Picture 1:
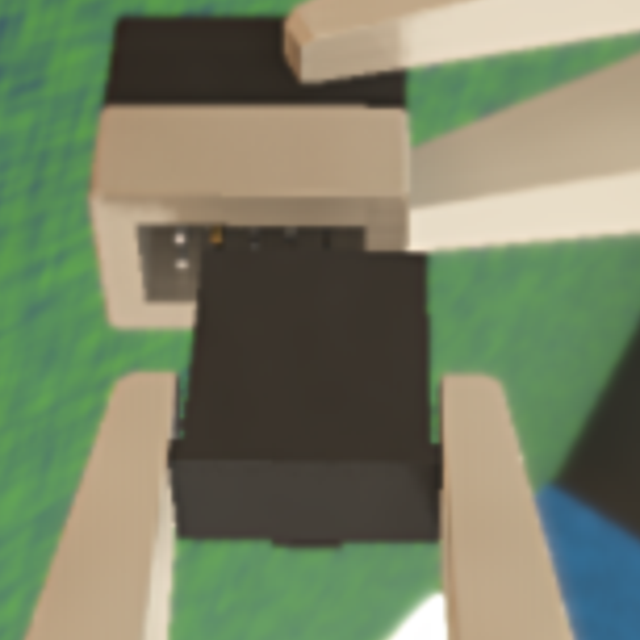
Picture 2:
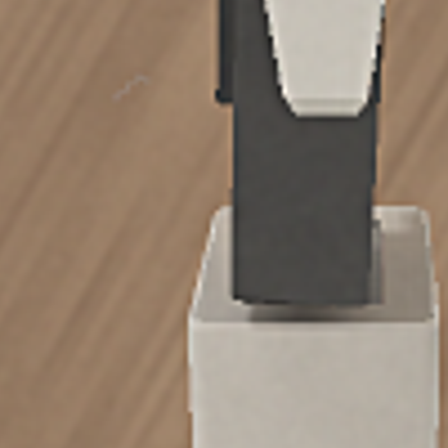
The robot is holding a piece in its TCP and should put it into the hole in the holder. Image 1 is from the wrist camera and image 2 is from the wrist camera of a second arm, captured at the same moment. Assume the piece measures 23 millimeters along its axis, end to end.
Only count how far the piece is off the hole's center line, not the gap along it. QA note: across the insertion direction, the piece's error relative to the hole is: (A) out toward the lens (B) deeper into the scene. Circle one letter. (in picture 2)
A
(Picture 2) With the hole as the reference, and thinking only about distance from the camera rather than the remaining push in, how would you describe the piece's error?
Closer to the camera than the target
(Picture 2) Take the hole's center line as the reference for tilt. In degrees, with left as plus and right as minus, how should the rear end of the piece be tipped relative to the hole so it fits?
+3°
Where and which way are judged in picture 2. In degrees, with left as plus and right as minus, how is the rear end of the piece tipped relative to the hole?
-3°
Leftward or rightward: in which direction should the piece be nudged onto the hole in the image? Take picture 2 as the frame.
Rightward
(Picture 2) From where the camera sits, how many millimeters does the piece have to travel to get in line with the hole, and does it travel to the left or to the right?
1 mm, to the right
